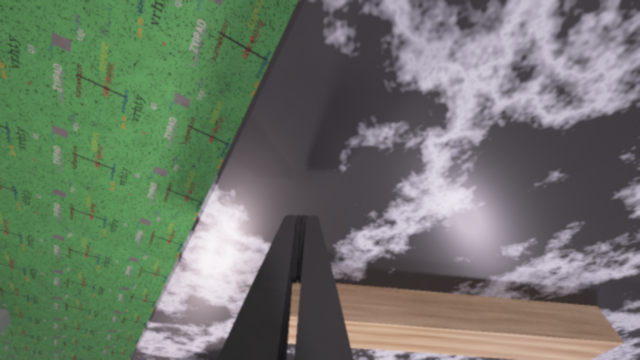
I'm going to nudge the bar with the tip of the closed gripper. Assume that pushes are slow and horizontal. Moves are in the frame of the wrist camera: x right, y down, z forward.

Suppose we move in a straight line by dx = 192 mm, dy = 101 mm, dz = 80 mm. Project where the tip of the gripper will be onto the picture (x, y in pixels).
(561, 337)

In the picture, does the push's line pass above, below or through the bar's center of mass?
Above it

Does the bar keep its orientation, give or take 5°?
No

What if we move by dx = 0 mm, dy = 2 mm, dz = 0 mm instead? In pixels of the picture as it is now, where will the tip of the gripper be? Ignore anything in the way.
(301, 223)

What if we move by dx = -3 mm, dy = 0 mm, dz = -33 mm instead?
(287, 230)

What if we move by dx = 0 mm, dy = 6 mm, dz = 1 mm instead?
(302, 230)

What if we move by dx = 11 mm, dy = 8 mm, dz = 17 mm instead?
(324, 229)

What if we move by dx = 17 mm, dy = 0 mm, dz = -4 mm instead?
(337, 218)
